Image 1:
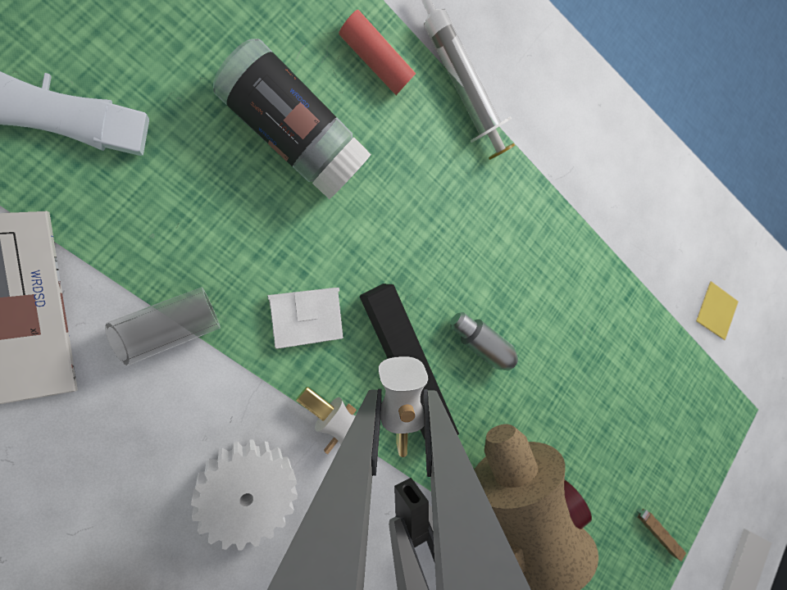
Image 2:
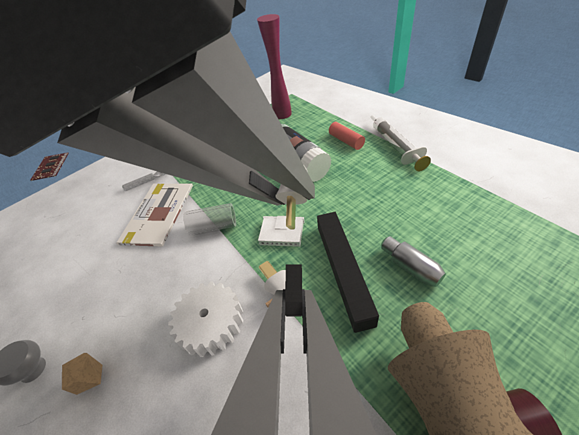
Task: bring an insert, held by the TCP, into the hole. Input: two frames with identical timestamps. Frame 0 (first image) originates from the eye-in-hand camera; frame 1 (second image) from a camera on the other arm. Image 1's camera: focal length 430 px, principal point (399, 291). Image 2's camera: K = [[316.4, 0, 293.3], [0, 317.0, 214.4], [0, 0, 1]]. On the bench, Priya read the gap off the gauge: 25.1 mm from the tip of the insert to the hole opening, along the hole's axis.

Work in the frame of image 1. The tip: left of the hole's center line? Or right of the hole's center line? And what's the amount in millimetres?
Left, 3.7 mm
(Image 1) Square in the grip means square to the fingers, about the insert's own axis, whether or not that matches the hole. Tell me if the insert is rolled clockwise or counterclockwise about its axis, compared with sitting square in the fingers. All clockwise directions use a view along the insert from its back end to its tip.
Counterclockwise
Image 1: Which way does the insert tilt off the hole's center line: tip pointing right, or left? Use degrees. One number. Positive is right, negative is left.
-2
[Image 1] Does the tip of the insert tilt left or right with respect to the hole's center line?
Left
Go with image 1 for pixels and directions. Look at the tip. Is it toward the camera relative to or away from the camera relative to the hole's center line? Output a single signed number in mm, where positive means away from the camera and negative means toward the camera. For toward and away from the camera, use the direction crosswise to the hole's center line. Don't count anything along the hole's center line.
2.3
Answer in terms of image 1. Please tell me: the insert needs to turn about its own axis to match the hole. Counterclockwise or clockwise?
Counterclockwise
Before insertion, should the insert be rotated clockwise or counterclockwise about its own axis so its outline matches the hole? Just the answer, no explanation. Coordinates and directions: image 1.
Counterclockwise
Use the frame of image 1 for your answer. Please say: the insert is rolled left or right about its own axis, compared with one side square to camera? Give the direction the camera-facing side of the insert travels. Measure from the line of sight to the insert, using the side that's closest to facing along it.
Right
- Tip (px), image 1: (401, 448)
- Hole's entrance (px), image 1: (411, 493)
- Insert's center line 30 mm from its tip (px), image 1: (402, 393)
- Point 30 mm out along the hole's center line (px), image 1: (410, 444)
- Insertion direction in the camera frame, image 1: [0.02, 0.89, 0.45]
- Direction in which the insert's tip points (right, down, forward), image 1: [-0.01, 0.90, 0.44]
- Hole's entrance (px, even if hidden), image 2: (293, 267)
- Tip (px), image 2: (290, 227)
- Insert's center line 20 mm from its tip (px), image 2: (291, 197)
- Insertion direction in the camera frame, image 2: [0.00, 0.94, -0.35]
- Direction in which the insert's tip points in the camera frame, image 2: [-0.03, 0.94, -0.34]
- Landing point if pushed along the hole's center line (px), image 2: (290, 268)
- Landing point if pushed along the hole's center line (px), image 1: (402, 489)
